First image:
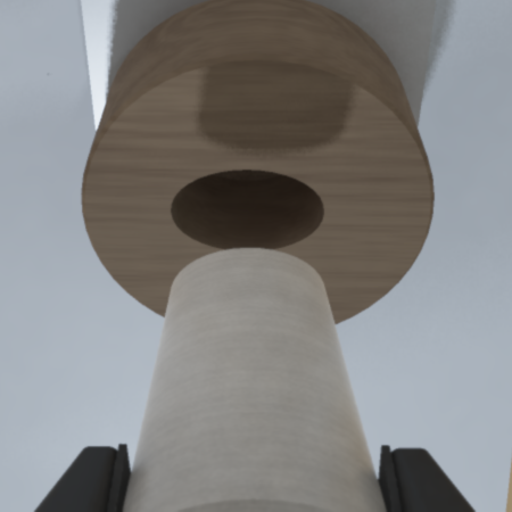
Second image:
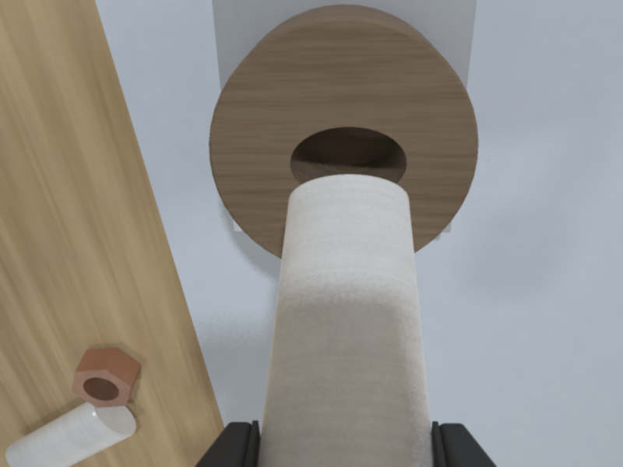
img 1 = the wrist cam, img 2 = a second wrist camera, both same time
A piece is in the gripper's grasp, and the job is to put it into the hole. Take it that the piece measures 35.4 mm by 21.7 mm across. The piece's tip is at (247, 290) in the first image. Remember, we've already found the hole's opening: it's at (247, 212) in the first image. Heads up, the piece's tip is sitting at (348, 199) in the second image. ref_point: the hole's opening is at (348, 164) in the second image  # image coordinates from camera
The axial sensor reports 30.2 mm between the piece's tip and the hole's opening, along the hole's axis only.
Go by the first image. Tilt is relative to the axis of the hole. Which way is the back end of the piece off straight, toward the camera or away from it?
Toward the camera, by 20°.

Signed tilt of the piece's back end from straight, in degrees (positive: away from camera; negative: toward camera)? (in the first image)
-20°

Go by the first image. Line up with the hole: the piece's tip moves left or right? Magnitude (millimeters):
left, 0.2 mm

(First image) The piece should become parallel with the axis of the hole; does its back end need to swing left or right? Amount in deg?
left, 1°
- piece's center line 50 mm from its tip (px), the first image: (250, 404)
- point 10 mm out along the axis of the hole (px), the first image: (246, 235)
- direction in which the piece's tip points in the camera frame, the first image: [0.04, -0.24, 0.97]
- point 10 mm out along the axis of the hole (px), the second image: (348, 175)
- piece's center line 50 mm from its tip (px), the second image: (346, 347)
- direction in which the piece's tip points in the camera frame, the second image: [0.05, -0.74, 0.67]
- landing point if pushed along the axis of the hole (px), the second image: (347, 163)
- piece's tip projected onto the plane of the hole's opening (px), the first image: (247, 213)

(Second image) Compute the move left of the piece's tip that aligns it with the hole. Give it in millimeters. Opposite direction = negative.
-0.2
